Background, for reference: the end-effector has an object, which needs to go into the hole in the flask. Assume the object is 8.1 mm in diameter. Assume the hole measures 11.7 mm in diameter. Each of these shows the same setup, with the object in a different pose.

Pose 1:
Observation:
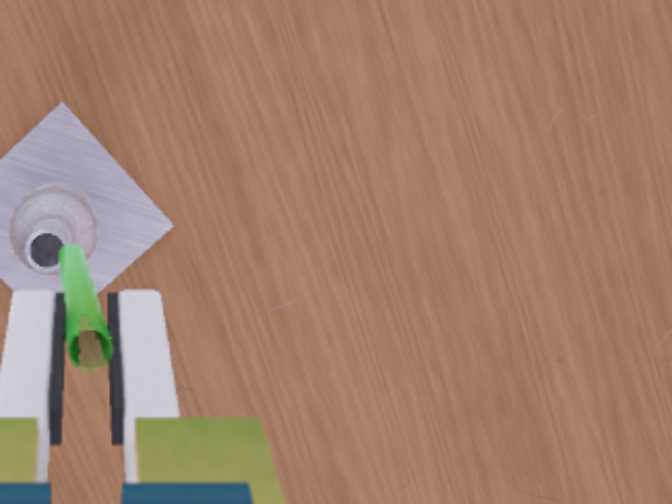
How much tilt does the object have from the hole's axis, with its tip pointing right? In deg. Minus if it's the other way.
-3

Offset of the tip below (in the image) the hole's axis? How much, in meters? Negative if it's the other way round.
-0.0004
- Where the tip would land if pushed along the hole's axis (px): (72, 249)

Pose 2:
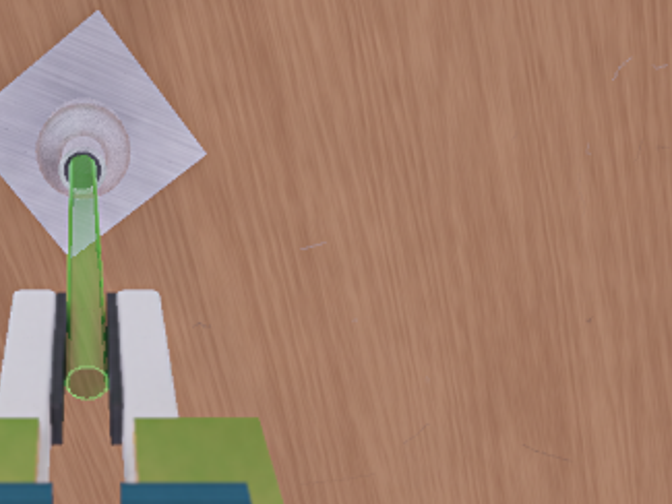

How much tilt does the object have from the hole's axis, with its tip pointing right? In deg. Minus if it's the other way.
-1

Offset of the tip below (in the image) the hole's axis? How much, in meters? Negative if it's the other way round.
-0.0014
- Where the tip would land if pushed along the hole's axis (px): (82, 165)

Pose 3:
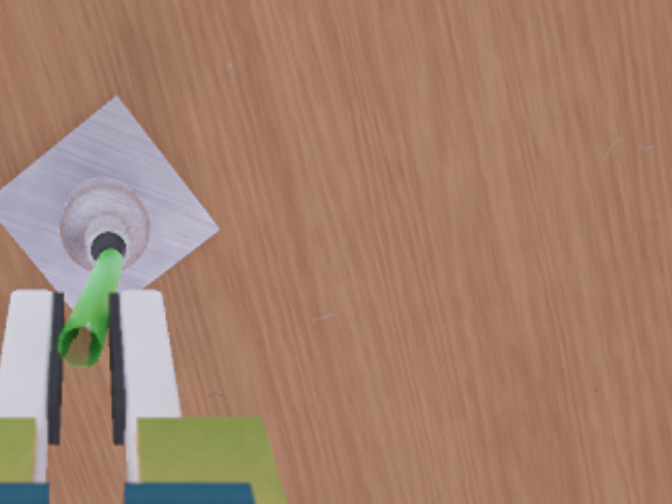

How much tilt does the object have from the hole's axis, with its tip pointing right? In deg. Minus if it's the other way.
5

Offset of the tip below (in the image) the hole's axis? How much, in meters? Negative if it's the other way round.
0.0025
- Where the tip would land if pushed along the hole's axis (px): (109, 257)

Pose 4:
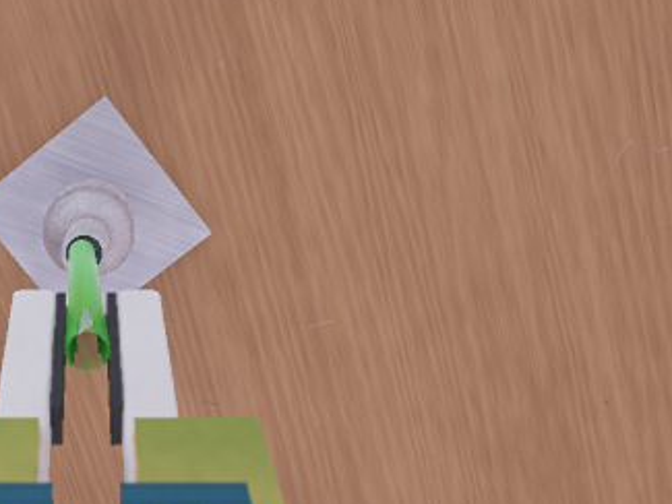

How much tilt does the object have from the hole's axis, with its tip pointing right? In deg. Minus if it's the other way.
-3

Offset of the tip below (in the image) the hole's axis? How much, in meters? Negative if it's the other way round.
-0.0004
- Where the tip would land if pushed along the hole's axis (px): (82, 252)

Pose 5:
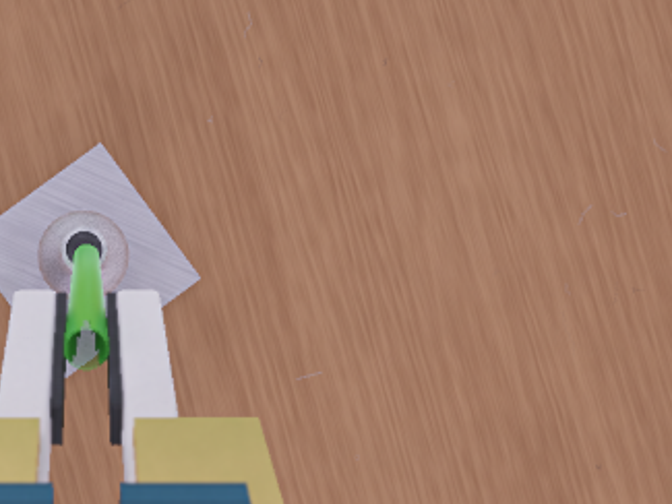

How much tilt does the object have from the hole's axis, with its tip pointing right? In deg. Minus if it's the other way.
1

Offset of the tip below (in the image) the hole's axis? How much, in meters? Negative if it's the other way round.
0.0026
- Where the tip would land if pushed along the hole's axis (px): (86, 257)

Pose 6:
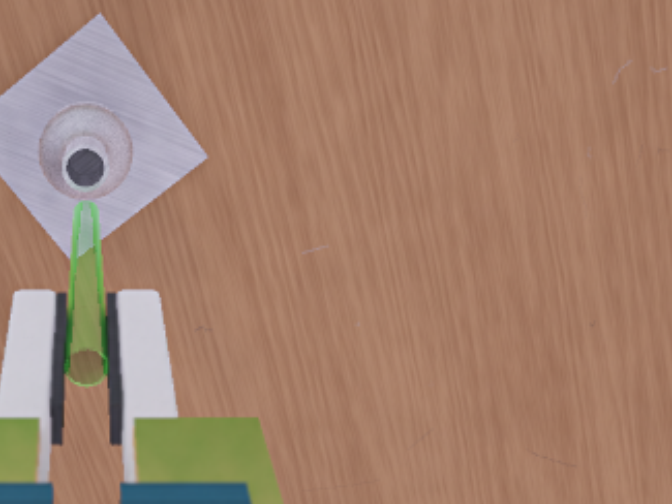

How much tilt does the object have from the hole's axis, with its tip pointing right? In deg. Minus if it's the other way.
0

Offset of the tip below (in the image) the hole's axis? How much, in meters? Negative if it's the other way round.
0.0137
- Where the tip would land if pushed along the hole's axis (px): (86, 211)

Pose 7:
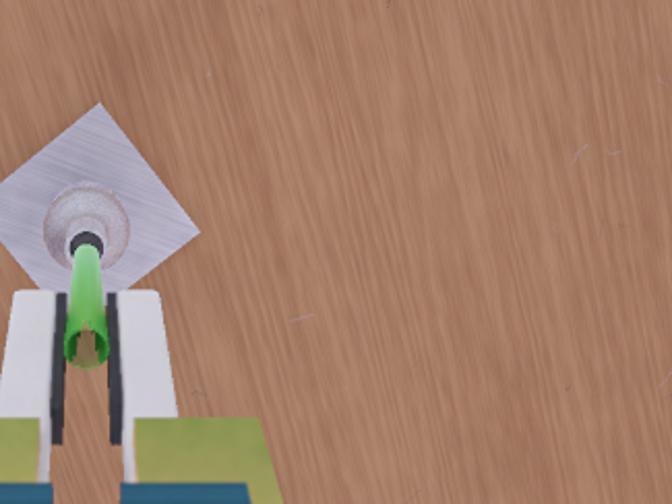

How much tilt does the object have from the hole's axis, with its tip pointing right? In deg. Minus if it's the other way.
0

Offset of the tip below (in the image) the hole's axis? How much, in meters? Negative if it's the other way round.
0.0000
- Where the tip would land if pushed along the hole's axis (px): (86, 248)

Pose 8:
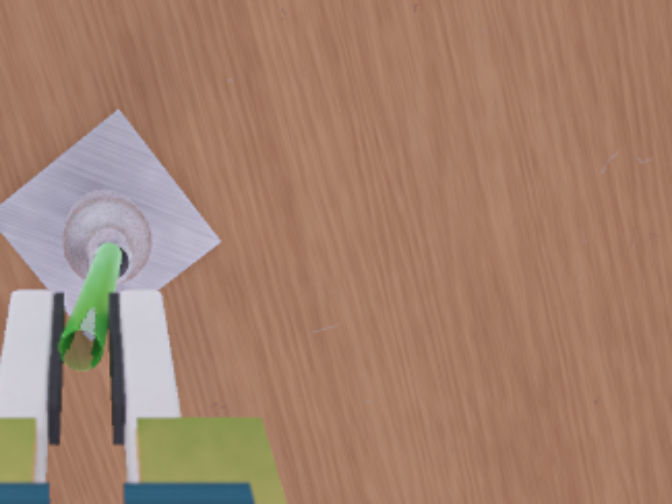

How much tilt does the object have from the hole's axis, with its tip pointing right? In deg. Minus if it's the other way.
5

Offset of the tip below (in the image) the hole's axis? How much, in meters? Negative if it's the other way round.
-0.0038
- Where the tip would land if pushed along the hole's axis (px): (108, 250)
